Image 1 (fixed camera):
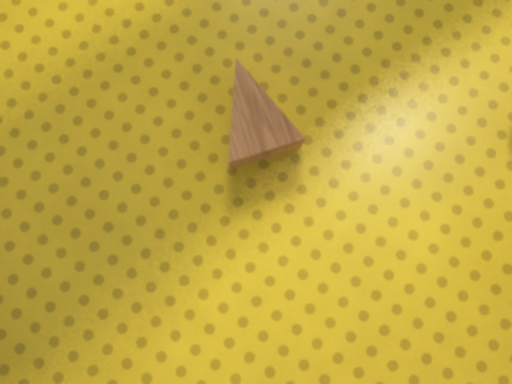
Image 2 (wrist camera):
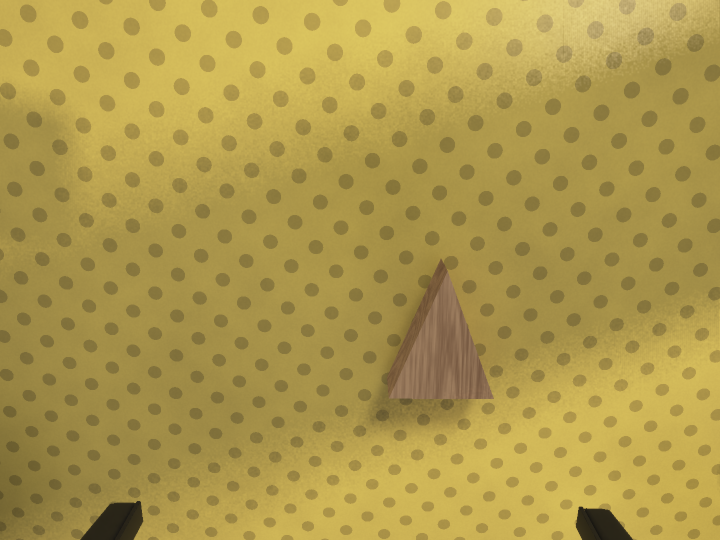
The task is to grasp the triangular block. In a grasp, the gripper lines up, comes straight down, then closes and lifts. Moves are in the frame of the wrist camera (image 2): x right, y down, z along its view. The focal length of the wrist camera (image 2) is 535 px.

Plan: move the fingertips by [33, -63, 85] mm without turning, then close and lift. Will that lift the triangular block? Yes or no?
No

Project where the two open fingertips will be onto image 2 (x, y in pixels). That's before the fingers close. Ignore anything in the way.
[325, 237] and [574, 240]

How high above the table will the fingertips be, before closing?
5 mm

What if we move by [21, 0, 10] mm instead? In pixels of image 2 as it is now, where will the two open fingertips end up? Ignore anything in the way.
[250, 491] and [649, 496]

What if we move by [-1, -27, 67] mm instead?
[218, 340] and [491, 343]

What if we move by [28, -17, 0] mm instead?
[276, 431] and [711, 437]

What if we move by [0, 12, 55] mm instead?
[213, 470] and [505, 474]
